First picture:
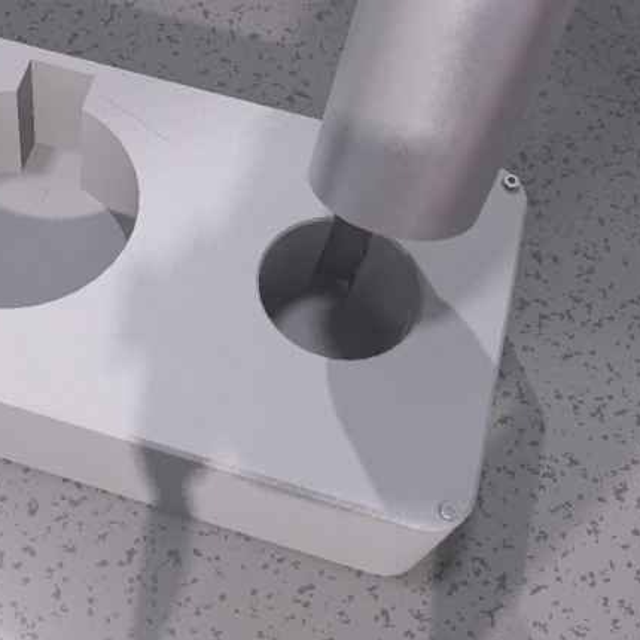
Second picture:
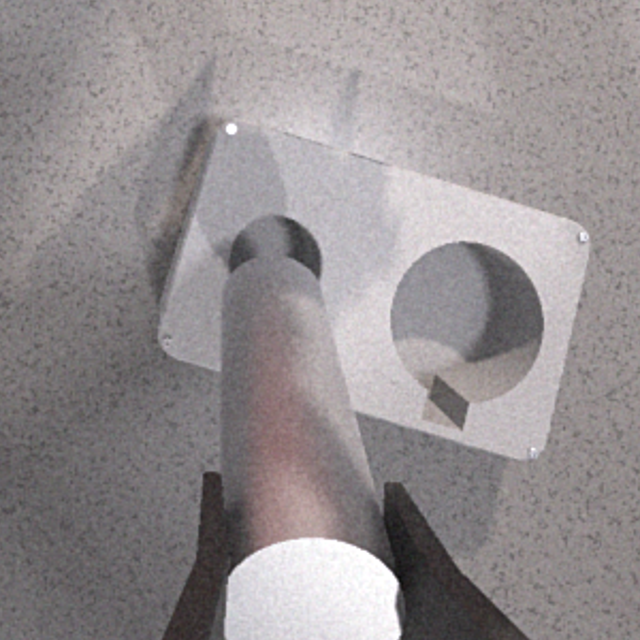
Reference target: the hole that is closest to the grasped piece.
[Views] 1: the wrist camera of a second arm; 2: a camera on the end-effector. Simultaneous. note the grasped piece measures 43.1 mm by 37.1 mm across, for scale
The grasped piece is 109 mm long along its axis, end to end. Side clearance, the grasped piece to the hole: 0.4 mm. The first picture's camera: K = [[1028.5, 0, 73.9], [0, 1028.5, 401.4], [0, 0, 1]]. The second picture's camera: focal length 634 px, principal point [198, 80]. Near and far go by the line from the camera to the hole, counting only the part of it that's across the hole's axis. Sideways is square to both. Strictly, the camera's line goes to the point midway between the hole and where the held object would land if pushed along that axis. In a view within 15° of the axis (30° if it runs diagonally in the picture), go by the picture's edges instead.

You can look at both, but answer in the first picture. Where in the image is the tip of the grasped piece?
[393, 188]
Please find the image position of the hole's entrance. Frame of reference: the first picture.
[340, 286]
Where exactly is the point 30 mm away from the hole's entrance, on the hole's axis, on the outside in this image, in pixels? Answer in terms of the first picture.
[374, 210]
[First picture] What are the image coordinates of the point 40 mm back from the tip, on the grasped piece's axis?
[460, 7]
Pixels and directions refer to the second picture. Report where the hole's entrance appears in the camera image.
[275, 263]
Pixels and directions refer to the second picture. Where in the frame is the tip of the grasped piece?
[271, 301]
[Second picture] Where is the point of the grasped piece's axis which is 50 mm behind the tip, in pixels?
[284, 400]
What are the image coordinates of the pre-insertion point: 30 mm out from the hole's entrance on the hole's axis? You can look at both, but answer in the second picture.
[289, 278]
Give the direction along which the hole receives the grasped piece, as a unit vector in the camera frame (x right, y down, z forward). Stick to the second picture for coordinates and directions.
[-0.05, 0.10, 0.99]
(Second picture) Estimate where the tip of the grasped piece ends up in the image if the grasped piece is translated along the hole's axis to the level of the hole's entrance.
[261, 285]
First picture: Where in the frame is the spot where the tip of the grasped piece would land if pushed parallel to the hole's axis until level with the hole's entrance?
[362, 254]
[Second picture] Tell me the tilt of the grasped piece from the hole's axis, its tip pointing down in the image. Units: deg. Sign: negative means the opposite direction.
-19
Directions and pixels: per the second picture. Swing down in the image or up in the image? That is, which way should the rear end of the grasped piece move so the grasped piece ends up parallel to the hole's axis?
Up
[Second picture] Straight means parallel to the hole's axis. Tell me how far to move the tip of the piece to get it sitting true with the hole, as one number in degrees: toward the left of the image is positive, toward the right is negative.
5°
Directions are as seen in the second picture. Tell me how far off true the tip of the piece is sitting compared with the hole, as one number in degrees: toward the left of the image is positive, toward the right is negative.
-5°
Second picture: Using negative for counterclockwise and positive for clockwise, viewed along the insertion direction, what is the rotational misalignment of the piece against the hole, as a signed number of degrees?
-13°
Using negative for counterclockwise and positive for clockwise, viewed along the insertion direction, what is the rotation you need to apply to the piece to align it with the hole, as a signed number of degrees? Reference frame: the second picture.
+13°
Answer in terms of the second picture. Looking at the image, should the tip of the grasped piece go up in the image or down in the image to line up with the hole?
Up
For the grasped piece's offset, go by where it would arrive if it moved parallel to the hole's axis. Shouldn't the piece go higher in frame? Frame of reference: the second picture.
Yes
